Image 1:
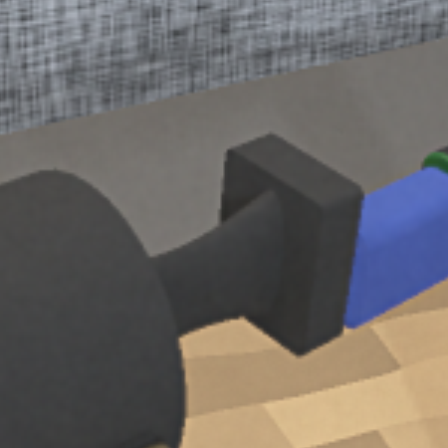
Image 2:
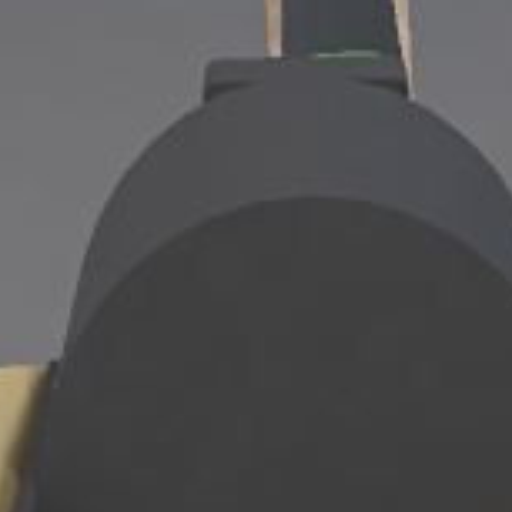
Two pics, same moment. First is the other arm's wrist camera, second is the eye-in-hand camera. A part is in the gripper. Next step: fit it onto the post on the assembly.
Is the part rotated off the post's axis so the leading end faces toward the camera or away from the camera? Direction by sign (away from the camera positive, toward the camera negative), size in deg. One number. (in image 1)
+1
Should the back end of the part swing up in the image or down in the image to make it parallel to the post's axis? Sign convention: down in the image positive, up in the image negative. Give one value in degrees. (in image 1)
+1
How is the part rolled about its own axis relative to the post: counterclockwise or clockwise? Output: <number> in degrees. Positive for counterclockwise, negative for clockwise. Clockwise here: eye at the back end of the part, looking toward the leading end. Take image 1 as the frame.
-3
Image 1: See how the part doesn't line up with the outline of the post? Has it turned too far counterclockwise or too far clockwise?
clockwise
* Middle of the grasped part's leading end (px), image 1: (306, 235)
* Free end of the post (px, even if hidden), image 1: (330, 276)
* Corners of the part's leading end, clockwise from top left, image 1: (269, 129), (366, 188), (342, 339), (252, 276)
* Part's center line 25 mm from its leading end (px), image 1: (185, 290)
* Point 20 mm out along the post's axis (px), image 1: (237, 324)
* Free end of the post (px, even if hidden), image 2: (353, 229)
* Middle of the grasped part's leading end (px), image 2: (307, 183)
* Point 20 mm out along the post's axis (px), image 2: (358, 300)
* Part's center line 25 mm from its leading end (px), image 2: (309, 268)
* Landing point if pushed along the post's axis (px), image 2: (307, 178)
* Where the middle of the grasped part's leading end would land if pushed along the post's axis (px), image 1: (313, 231)
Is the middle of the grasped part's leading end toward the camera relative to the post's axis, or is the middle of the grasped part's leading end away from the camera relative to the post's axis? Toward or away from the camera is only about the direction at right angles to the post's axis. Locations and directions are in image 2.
Toward
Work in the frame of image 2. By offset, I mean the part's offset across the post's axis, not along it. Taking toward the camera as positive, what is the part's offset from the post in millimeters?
6.1 mm
